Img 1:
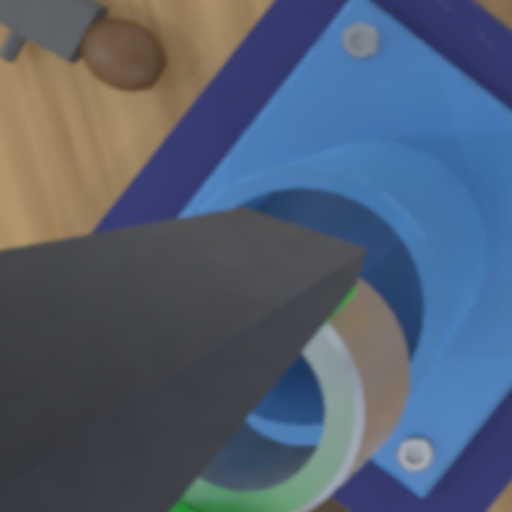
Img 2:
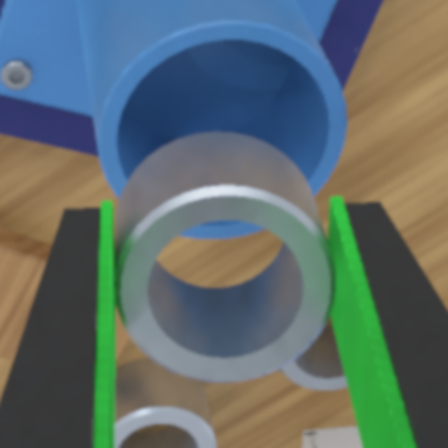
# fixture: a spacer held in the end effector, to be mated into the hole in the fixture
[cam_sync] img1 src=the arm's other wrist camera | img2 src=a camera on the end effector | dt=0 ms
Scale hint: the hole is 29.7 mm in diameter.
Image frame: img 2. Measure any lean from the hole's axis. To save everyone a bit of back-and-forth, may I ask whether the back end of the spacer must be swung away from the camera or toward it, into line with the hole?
Away

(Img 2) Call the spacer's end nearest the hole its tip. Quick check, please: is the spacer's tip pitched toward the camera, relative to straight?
No

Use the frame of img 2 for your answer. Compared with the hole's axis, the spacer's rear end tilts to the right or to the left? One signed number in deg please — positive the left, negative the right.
3

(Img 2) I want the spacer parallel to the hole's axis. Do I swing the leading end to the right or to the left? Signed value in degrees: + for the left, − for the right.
3

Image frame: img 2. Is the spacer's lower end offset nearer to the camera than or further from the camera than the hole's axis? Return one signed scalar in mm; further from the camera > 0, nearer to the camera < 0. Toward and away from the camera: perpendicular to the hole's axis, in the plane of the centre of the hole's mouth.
3.0
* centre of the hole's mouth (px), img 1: (302, 307)
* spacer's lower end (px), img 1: (299, 368)
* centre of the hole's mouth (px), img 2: (223, 136)
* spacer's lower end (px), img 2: (216, 225)
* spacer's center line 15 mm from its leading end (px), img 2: (224, 283)
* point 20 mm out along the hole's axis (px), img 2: (250, 217)
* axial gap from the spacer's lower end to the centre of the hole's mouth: 15.3 mm
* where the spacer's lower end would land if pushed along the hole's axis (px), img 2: (198, 162)
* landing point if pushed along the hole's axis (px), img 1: (325, 344)
